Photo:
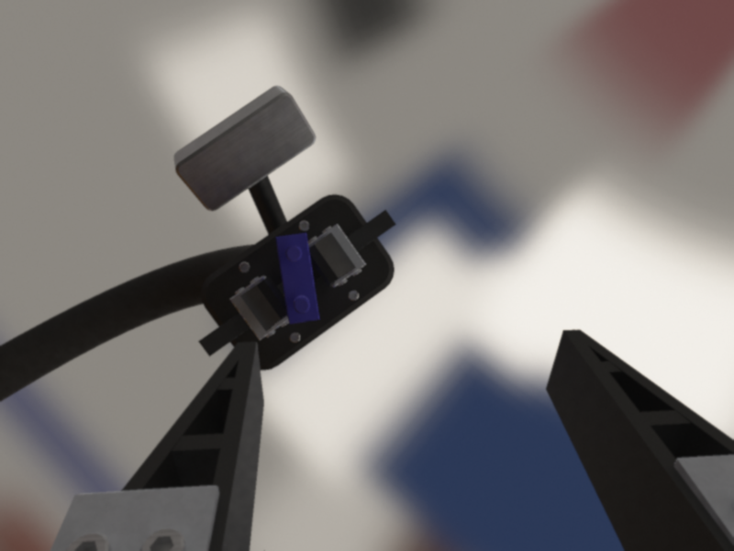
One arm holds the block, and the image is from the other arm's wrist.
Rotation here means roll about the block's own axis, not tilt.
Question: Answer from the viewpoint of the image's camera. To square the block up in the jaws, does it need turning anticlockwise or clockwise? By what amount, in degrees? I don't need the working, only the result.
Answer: 27° anticlockwise

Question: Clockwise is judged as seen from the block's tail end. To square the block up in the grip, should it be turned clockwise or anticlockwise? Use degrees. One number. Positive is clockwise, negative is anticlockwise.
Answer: 27

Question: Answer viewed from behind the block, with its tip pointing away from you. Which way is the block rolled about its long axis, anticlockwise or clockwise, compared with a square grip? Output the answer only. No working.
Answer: anticlockwise

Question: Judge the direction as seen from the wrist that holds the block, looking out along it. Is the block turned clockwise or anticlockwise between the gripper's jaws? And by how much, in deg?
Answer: 27° anticlockwise
